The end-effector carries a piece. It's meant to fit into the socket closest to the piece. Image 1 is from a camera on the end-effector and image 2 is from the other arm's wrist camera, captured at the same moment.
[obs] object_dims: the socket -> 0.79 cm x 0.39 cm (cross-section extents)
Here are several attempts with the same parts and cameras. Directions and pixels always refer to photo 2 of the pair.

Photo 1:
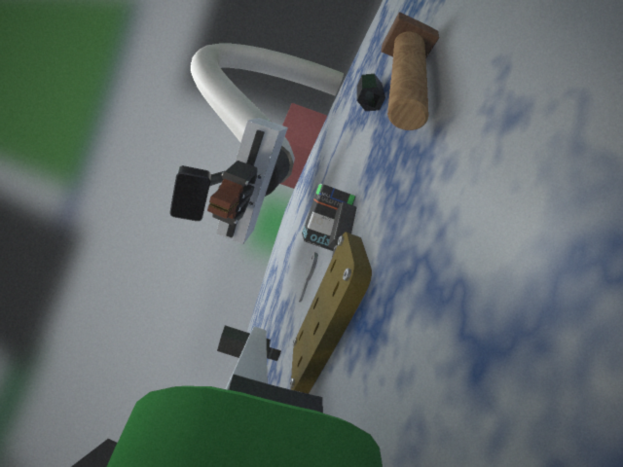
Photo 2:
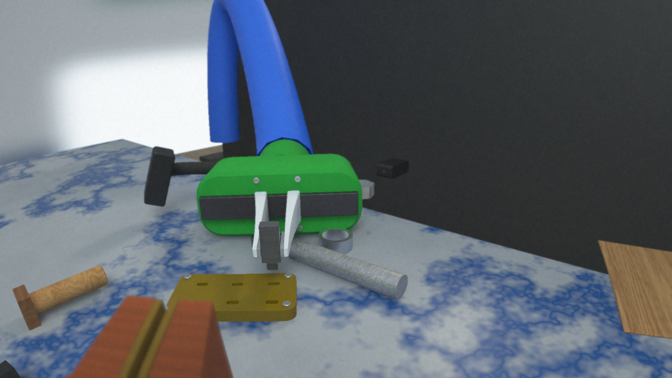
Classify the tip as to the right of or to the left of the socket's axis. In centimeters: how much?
0.00 cm
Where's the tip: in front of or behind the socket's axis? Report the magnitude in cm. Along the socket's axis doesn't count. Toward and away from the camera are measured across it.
0.00 cm
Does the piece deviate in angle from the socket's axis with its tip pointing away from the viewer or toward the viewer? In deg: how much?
0.0°
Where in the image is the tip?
[272, 268]

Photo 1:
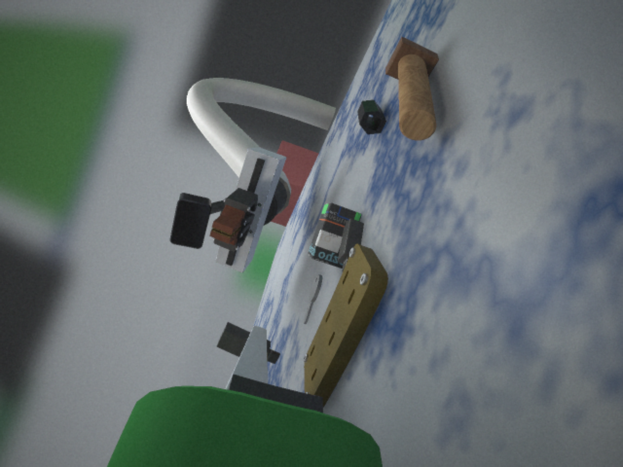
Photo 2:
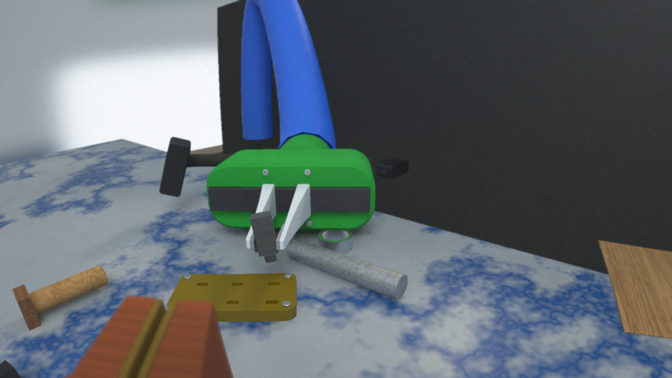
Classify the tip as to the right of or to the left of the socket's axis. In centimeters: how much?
left, 0.04 cm
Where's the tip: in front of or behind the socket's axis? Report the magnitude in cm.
in front, 0.54 cm
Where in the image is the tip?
[271, 261]
